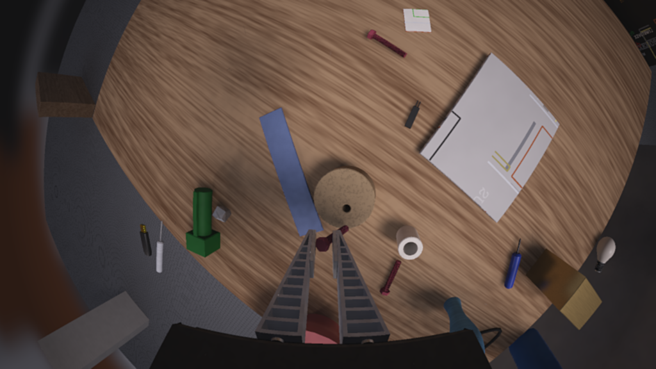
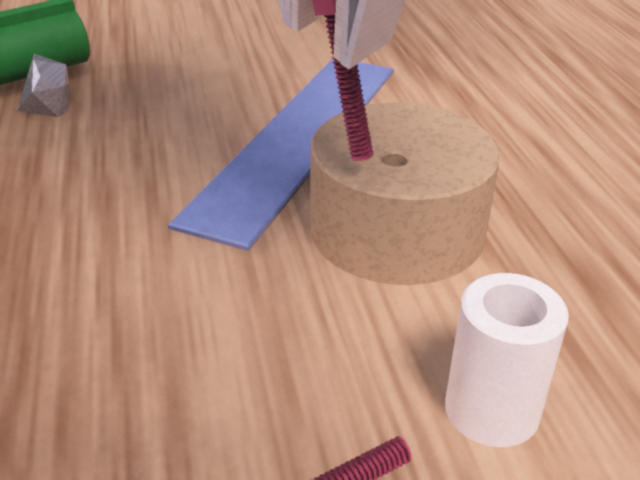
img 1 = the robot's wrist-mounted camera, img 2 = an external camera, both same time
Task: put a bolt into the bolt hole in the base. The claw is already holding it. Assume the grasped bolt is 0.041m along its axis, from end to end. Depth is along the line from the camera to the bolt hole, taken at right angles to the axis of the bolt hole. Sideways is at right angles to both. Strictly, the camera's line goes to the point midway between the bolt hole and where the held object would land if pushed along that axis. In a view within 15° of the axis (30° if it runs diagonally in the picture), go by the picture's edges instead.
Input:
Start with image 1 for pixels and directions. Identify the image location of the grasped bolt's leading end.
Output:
(345, 228)

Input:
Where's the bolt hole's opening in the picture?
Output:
(346, 208)

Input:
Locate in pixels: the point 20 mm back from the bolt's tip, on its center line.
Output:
(334, 236)

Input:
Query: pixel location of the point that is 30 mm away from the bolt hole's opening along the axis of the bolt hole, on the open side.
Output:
(340, 218)

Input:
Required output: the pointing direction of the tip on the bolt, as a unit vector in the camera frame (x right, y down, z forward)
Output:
[0.46, -0.11, 0.88]

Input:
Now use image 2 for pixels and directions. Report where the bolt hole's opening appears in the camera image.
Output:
(394, 158)

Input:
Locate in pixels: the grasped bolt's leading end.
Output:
(362, 156)

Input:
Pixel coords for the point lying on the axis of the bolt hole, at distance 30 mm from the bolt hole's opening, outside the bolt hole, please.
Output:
(403, 52)

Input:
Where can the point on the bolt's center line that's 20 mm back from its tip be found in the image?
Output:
(348, 78)

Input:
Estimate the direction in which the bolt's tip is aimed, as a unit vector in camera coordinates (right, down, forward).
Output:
[0.19, 0.88, 0.43]

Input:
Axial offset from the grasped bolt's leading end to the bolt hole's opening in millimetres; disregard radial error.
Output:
7.3 mm

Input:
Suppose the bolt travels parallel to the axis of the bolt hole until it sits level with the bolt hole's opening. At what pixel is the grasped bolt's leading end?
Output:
(361, 181)

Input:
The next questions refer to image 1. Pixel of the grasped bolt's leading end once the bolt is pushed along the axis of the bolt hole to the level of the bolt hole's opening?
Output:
(347, 225)

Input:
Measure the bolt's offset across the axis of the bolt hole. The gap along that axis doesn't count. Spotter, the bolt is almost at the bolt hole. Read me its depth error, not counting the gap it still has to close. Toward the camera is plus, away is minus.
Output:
-13.1 mm

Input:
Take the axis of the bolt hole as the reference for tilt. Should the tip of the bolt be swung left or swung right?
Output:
It should be swung left.

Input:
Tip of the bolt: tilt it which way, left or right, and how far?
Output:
14° to the left

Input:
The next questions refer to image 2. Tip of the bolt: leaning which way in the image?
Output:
Right

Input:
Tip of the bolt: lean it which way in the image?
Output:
Left
